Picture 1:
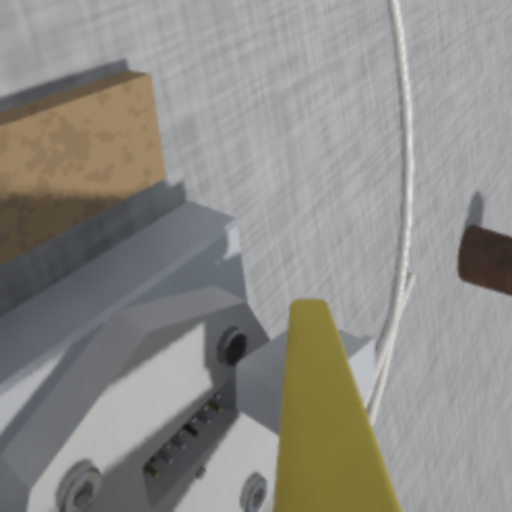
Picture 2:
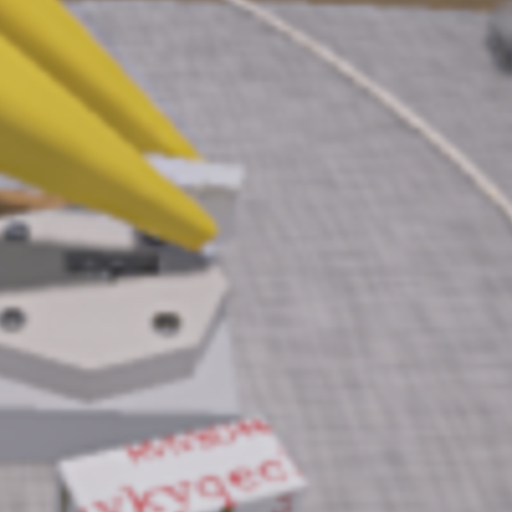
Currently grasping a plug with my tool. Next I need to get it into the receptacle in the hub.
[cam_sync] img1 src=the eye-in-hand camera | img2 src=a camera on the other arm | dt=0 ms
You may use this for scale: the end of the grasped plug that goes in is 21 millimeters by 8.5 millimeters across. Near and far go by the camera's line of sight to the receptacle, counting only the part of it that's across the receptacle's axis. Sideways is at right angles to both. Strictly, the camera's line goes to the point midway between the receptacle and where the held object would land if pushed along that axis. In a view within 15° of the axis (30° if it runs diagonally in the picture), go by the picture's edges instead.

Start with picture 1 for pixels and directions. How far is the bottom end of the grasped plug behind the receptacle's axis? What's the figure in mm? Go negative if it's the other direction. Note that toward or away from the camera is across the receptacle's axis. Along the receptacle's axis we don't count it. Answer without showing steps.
3.6
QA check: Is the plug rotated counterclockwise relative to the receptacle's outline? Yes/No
No
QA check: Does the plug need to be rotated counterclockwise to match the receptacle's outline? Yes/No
Yes
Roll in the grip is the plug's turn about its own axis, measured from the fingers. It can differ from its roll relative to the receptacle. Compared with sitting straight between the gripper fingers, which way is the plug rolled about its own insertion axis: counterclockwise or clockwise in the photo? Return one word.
clockwise
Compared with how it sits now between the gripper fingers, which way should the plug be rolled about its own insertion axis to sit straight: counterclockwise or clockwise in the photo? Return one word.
counterclockwise
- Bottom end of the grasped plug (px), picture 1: [275, 358]
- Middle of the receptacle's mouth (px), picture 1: [194, 438]
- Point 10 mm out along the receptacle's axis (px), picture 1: [236, 470]
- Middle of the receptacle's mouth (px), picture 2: [111, 263]
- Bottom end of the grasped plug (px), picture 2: [185, 228]
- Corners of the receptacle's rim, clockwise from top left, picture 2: [63, 251], [159, 253], [161, 276], [63, 274]
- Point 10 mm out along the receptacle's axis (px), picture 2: [114, 225]
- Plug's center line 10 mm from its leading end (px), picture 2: [188, 188]
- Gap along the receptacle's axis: 5.7 mm
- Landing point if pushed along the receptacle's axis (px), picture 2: [183, 249]
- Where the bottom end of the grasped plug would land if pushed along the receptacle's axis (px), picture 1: [252, 346]
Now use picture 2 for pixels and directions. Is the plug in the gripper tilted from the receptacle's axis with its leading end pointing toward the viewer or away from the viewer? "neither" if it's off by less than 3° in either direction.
neither
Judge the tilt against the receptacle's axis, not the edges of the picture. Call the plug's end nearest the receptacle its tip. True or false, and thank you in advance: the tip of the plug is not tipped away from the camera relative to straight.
True
